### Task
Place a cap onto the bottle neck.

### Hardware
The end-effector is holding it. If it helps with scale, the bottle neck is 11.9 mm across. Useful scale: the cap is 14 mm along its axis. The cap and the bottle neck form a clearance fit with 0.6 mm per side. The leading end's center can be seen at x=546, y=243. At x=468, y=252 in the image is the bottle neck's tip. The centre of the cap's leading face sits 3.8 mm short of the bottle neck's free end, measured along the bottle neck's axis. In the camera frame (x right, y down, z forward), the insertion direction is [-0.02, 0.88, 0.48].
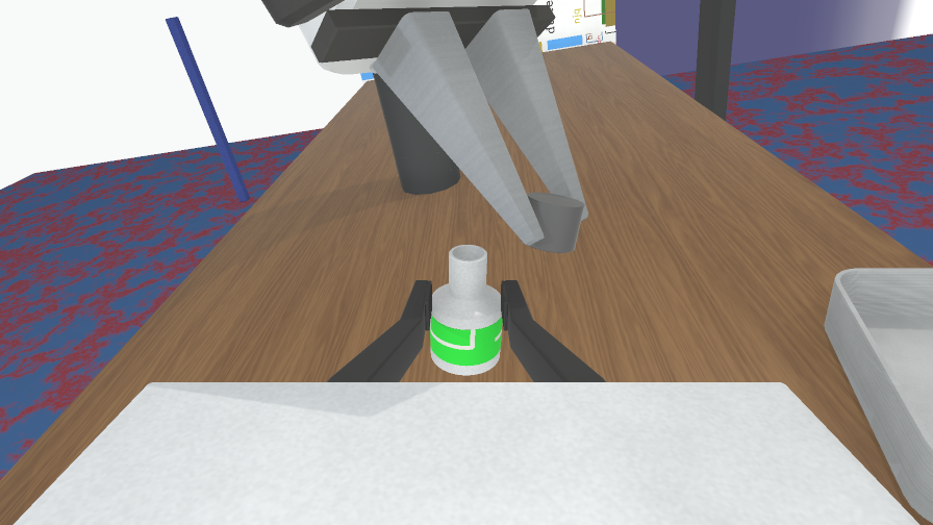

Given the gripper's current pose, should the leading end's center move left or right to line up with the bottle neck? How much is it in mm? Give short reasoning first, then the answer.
Leading end at x=546, y=243, bottle neck at x=468, y=252
Gap along the axis ≈ 3.8 mm
Pushed straight on, it lands at x=545, y=254
Its miss has a component of 77.3 px right
Scale that way ≈ 3.26 px/mm
Offset = 77.3 / 3.26 = 23.7 mm
Answer: 23.7 mm left

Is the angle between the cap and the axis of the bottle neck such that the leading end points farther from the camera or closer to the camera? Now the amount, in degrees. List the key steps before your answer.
If it were straight, the cap would be seen about 64° from end-on
It's seen about 75° from end-on
Its back end leans 75 - 64 = 11° farther from the camera, so its leading end points closer to the camera
Answer: 11 degrees closer

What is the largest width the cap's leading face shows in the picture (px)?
56

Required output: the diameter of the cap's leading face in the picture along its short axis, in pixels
15

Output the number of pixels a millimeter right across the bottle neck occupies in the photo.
3.2

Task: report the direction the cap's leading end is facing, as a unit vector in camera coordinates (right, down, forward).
[-0.15, 0.93, 0.32]

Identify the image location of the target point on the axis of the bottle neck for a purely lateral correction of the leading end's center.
x=468, y=241
